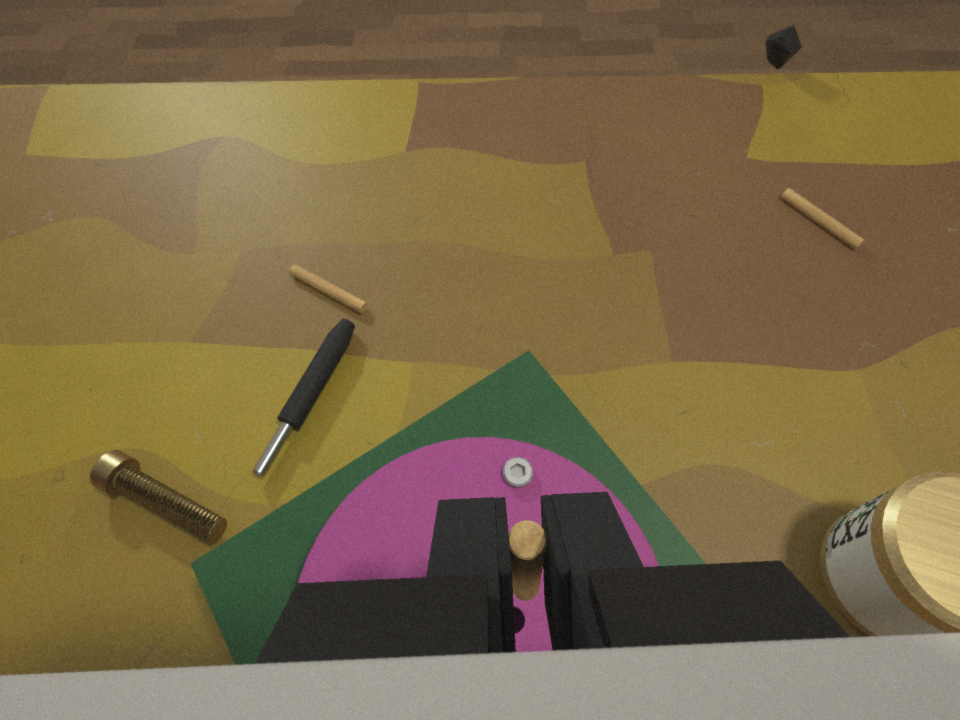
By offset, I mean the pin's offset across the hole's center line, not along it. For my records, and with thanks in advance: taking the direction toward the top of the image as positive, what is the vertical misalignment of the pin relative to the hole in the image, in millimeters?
+1.5 mm
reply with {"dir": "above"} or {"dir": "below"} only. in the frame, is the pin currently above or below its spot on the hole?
{"dir": "above"}
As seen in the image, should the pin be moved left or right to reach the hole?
Left
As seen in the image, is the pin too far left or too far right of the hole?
Too far right
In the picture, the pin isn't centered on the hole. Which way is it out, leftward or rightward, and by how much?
Rightward, 1.9 mm
